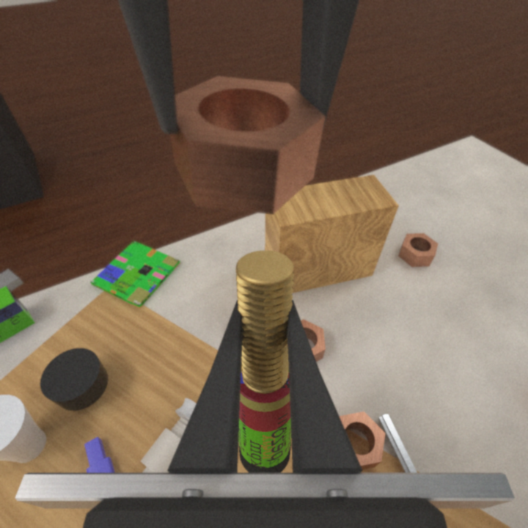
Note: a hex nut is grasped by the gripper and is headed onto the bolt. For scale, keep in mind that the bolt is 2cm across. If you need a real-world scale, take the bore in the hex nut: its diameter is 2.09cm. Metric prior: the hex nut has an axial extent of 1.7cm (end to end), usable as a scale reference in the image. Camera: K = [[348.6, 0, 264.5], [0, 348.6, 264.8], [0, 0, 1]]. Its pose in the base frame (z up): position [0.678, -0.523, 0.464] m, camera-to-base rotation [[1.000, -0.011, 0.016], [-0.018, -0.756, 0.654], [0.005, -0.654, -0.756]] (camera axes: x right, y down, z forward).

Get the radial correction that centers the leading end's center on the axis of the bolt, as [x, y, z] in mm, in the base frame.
[5.7, 5.2, -1.4]
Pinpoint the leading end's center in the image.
[243, 171]
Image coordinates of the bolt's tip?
[264, 264]
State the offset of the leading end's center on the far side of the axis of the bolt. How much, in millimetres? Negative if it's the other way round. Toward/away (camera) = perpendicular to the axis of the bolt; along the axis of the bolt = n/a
-5.3
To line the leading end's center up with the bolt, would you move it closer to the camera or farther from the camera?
farther
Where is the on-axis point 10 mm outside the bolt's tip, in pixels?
[264, 238]
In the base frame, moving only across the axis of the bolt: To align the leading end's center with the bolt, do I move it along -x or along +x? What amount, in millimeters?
5.7 mm +x
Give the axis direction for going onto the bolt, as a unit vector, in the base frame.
[0.00, -0.26, -0.97]
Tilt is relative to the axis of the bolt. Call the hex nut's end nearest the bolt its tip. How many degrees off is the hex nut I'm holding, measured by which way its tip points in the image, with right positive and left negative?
-3°
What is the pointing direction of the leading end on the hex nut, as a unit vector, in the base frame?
[-0.05, 0.01, -1.00]
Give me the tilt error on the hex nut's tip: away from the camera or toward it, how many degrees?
Away from the camera, 15°
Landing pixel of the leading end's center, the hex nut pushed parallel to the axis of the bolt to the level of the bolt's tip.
[247, 274]
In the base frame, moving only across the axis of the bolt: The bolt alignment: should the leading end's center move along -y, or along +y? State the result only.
+y
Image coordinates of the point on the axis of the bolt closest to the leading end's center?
[264, 164]
